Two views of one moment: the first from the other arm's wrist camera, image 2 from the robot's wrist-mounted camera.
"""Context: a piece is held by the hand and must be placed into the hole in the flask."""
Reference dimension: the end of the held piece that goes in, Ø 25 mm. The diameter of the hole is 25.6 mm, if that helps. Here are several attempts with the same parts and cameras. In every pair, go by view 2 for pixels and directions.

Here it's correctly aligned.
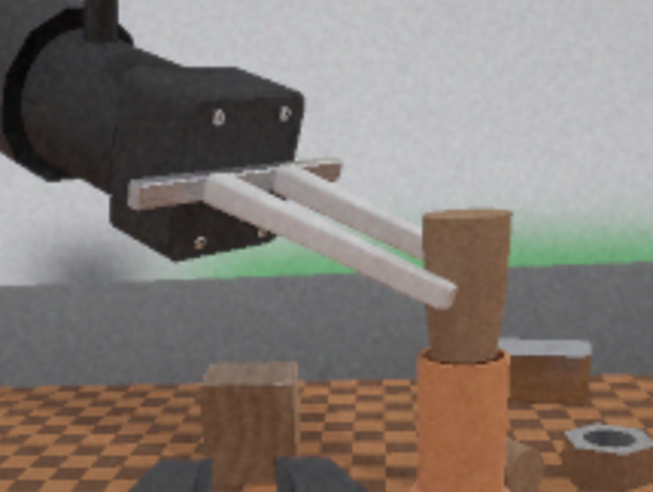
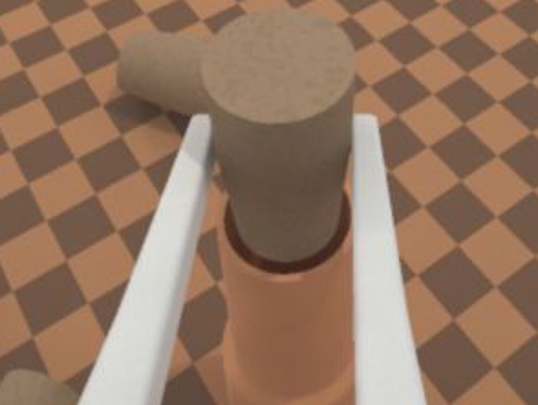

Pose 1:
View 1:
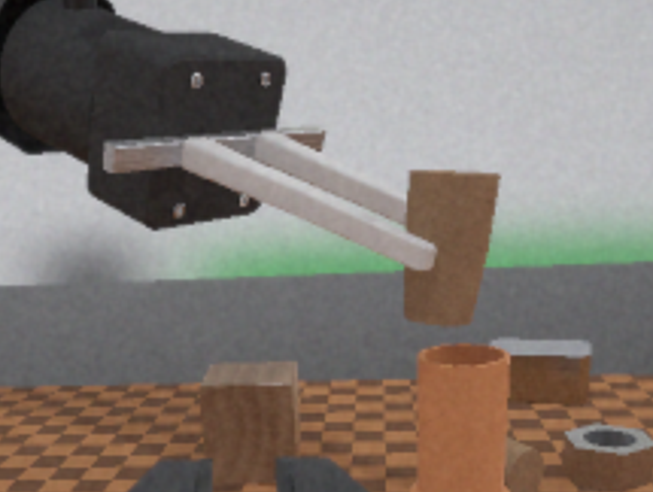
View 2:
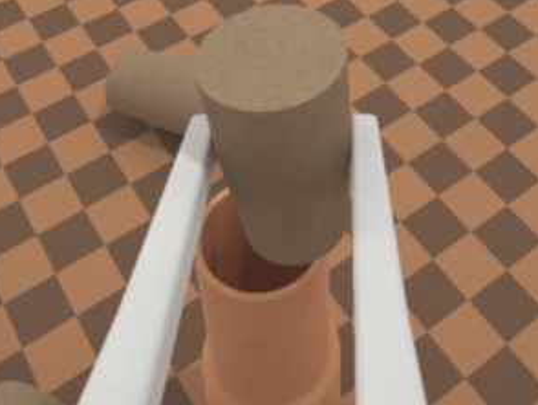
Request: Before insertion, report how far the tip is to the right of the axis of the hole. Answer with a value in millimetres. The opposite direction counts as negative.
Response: +7
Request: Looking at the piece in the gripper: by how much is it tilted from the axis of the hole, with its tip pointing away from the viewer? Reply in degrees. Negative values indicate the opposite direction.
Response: -4
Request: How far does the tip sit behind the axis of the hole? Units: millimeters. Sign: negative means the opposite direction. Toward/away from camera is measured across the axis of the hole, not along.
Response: -5
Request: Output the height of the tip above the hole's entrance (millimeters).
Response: 13

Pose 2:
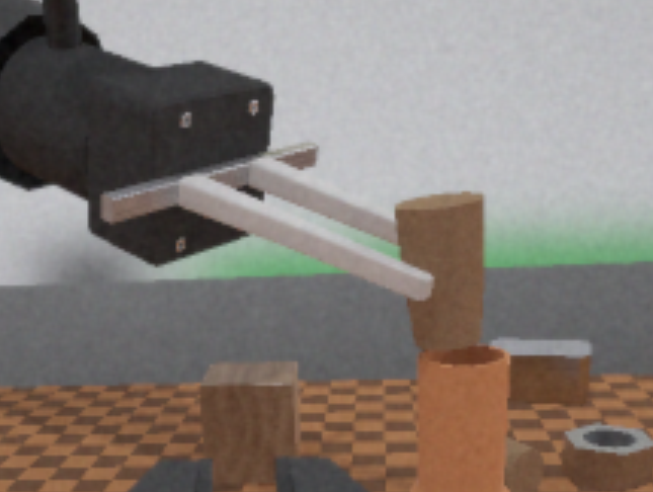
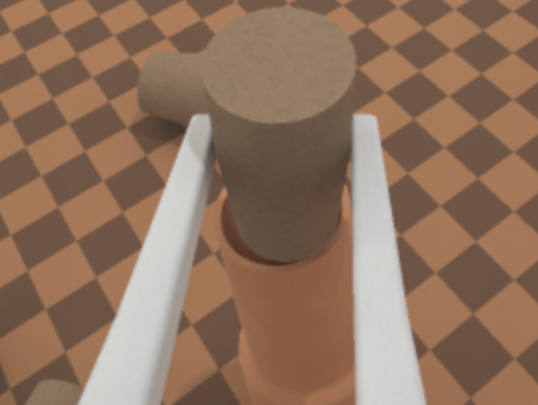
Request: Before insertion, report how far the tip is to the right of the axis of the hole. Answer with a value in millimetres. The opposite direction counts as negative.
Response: +1
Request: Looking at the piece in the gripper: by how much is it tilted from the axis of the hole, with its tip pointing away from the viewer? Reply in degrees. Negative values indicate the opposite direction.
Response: +3
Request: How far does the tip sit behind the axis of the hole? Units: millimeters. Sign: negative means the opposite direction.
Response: -5
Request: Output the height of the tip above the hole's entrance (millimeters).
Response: 5

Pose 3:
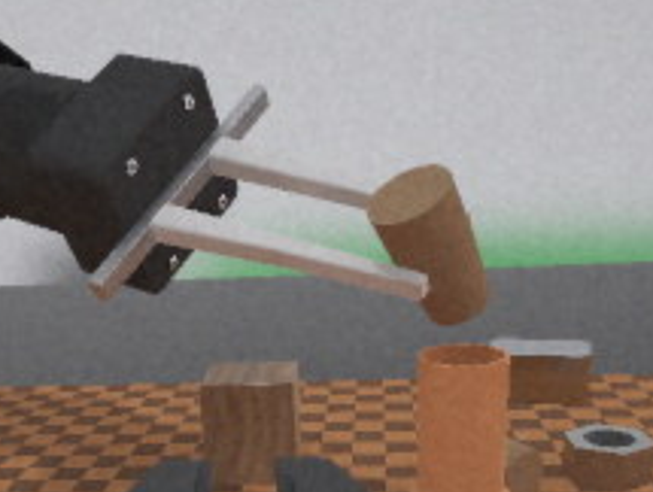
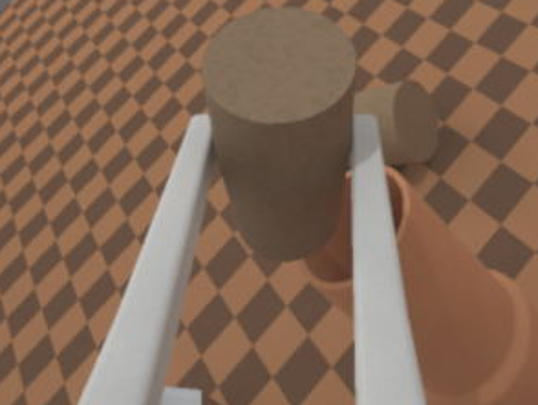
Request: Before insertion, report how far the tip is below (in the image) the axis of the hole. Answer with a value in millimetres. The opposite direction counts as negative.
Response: +7
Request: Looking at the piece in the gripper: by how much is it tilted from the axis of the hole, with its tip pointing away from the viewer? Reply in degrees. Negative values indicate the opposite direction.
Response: +26
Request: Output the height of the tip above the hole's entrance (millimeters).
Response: 15

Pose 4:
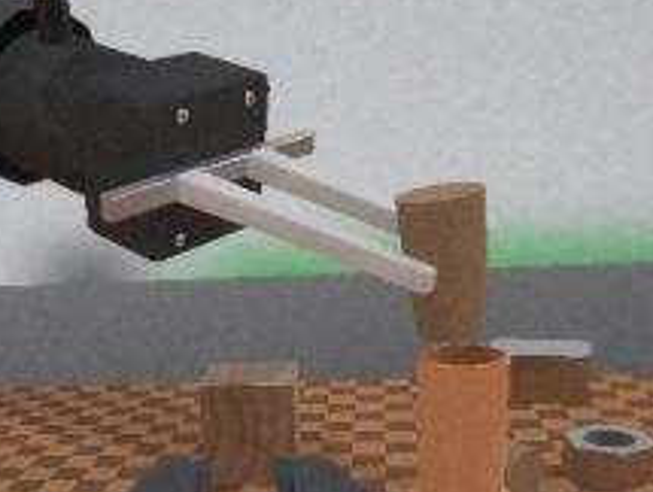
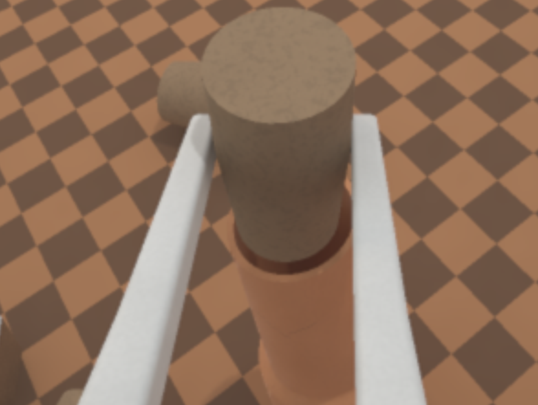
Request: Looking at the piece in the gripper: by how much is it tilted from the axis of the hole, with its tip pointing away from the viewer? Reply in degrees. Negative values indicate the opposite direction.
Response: +4
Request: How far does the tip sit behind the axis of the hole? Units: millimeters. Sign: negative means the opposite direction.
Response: -4
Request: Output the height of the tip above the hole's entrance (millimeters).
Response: 7
